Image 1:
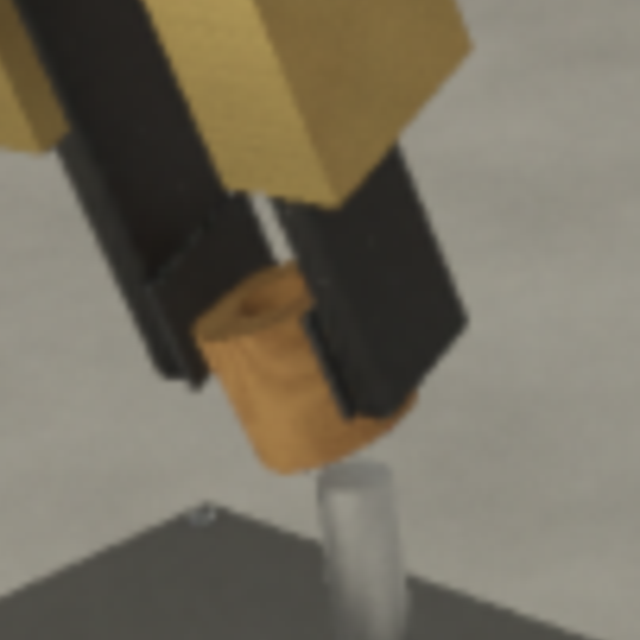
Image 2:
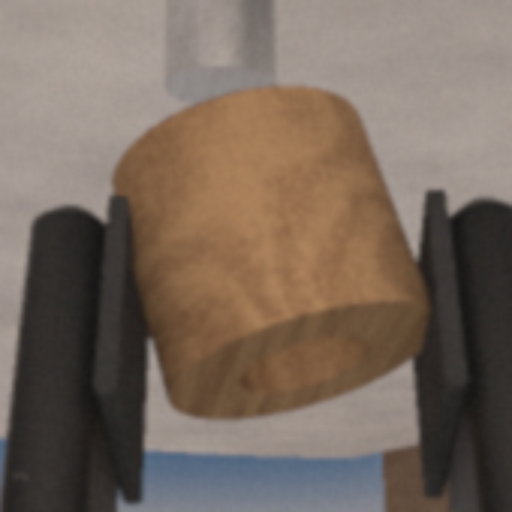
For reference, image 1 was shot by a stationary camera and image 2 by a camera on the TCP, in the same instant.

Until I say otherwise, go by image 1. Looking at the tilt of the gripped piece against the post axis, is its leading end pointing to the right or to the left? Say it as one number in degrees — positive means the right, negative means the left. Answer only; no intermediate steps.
18.3
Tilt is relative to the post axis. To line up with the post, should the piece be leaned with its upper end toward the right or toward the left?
Its upper end should be leaned toward the right.
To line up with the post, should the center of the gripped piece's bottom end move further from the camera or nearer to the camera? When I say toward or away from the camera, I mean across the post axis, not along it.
nearer
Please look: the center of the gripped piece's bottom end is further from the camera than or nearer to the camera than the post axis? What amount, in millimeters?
further, 1.0 mm
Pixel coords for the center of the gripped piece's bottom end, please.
[340, 428]
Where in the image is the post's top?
[353, 475]
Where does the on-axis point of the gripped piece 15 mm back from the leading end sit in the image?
[288, 324]
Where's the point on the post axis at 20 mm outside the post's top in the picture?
[335, 325]
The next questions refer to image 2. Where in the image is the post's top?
[220, 87]
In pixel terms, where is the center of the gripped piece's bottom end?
[237, 156]
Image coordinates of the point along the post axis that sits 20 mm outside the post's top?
[221, 322]
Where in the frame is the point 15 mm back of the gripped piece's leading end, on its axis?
[289, 318]
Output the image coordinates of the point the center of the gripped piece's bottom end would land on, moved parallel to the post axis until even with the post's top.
[237, 88]
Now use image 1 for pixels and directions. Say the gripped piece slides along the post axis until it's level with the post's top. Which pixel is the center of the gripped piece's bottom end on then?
[346, 473]
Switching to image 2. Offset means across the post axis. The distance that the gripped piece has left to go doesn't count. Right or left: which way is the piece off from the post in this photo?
It's off to the right.
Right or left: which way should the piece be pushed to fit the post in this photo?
It should be pushed to the left.
